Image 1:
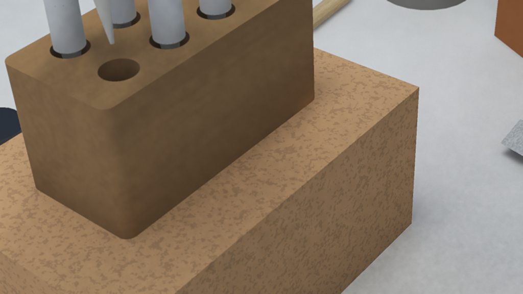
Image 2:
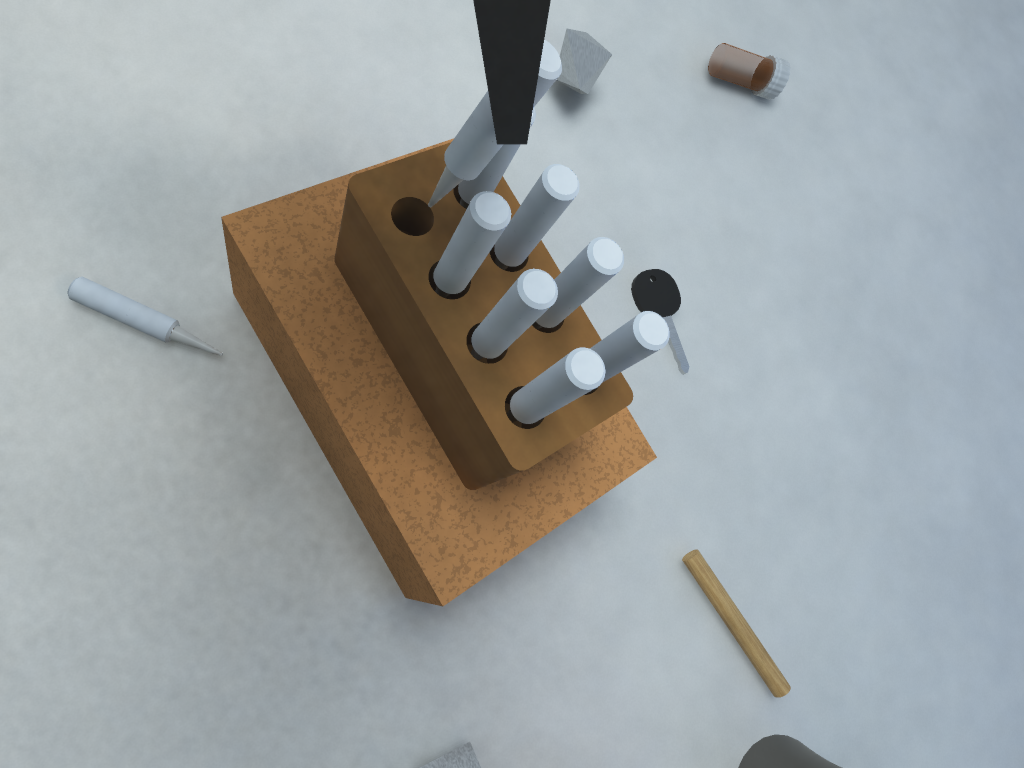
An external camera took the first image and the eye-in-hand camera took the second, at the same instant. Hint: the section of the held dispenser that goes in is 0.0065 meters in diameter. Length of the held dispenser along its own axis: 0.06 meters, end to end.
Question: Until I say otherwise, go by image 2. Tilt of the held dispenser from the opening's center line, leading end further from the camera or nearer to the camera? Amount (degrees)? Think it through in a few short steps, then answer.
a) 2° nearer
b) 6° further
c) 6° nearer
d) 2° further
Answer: Leading end at (430, 205)
50 mm back along its center line: (519, 87)
If it were straight, that would be at (481, 83)
The difference has a component of 17.6 px further from the camera
At about 3.65 px/mm, that's 17.6 / 3.65 = 4.8 mm
Its upper end leans asin(4.8 / 50) = 6° that way, so its leading end points nearer to the camera
Answer: c
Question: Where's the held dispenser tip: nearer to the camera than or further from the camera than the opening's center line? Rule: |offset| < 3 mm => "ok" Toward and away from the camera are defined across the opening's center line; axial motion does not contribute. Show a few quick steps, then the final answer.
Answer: Image 2: leading end at (430, 205), opening at (412, 216)
Image 1: leading end at (112, 43), opening at (118, 69)
Let g be the gap along the axis, d the offset away from image 2's camera, and s the offset to the right in image 2
s ≈ 3.3 mm
In image 2 it looks 4.7 mm out along the axis: 0.52 g + 0.85 d - 0.01 s = 4.7
In image 1 it looks 7.9 mm out along the axis: 0.85 g + 0.1 d + 0.52 s = 7.9
Solving: g = 7.1 mm, d = 1.2 mm
Answer: ok
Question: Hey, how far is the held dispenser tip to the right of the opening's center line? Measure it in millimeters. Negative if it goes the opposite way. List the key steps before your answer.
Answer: Leading end at (430, 205), opening at (412, 216)
Gap along the axis ≈ 7.1 mm
Pushed straight in, it lands at (424, 217)
Its miss has a component of 11.7 px to the right
Scale that way ≈ 3.54 px/mm
Offset = 11.7 / 3.54 = 3.3 mm
Answer: 3.3
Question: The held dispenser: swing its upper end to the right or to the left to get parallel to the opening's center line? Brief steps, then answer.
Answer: Leading end at (430, 205)
50 mm back along its center line: (519, 87)
If it were straight, that would be at (481, 83)
The difference has a component of 37.2 px to the right
At about 4.77 px/mm, that's 37.2 / 4.77 = 7.8 mm
Its upper end leans asin(7.8 / 50) = 9° that way, so its leading end points to the left
Answer: left
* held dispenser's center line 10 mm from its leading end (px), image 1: (104, 11)
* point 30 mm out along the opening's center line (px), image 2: (436, 156)
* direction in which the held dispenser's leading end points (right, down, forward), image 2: [-0.49, 0.28, 0.82]
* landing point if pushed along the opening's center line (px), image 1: (115, 63)
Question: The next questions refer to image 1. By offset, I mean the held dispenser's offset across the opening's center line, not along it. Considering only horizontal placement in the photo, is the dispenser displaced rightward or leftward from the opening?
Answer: It's displaced leftward.
